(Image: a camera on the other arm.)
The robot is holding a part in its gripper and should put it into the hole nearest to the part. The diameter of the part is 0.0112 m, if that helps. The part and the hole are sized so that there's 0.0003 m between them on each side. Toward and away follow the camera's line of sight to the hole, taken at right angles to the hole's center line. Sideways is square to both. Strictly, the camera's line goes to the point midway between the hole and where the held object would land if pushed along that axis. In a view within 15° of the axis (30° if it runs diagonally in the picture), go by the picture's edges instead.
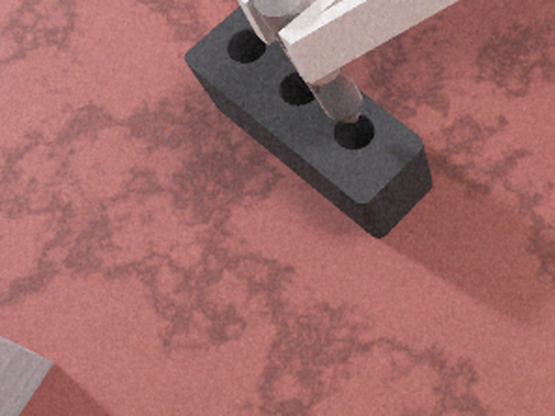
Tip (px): (353, 118)
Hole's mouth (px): (354, 131)
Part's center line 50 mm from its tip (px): (296, 26)
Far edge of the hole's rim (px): (348, 115)
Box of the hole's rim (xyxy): [334, 114, 374, 149]
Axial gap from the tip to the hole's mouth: 6.7 mm
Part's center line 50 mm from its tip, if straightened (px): (314, 19)
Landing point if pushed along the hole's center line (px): (357, 129)

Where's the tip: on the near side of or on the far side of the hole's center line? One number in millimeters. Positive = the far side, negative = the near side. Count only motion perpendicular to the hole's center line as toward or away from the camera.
0.4

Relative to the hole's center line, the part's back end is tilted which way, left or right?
Left

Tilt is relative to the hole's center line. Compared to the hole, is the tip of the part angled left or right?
Right.
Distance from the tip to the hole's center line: 1.1 mm
